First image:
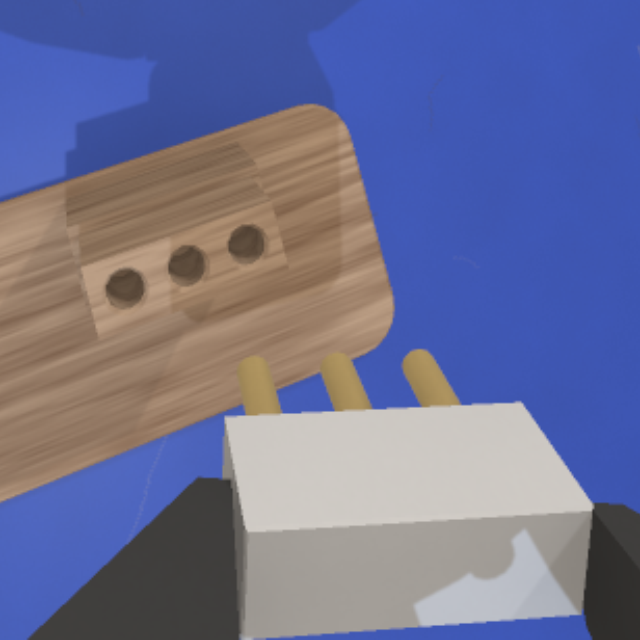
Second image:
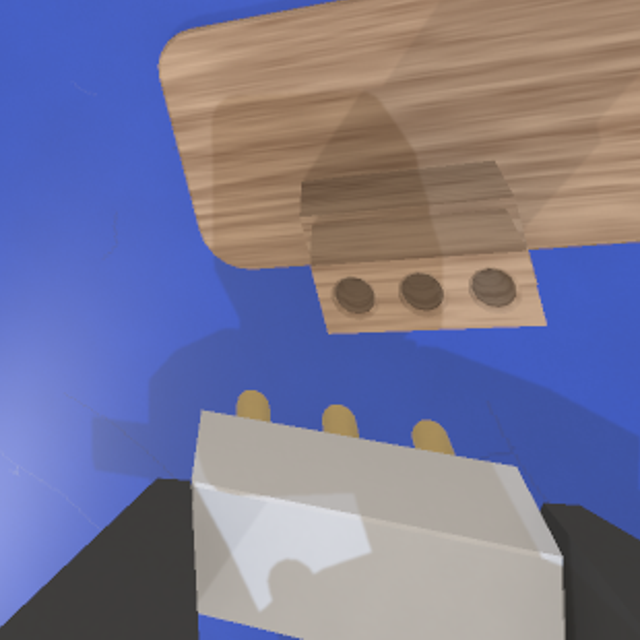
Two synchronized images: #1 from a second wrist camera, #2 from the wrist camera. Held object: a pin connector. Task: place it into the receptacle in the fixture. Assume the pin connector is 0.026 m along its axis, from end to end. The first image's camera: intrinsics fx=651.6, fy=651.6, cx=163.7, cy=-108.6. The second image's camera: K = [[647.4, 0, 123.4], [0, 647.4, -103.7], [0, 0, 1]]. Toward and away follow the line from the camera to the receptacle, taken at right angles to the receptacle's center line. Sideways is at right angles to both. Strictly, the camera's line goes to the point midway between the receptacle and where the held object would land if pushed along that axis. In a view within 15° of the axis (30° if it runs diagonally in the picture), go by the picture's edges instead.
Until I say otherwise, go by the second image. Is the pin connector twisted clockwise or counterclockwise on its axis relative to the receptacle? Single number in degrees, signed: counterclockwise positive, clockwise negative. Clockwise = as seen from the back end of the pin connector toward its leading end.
-15
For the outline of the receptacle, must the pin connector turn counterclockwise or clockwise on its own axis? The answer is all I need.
counterclockwise
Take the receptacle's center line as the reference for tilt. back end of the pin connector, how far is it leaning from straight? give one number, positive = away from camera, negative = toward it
-10°
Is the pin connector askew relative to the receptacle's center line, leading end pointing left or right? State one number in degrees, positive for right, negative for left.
-6
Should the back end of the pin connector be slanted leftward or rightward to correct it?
It should be slanted leftward.
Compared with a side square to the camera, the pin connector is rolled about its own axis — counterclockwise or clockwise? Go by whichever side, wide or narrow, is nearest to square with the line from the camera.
clockwise
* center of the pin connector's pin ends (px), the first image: (336, 367)
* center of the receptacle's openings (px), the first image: (187, 268)
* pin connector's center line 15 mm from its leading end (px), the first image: (378, 472)
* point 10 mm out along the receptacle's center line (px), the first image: (199, 297)
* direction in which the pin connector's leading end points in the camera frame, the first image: [-0.07, -0.11, 0.99]
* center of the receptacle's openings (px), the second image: (423, 294)
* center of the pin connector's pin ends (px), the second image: (339, 422)
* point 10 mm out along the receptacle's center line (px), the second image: (431, 333)
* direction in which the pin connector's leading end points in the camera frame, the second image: [0.21, 0.12, 0.97]
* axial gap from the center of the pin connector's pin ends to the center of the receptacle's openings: 32 mm
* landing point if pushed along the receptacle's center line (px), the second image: (335, 280)
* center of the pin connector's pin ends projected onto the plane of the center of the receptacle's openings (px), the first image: (266, 261)
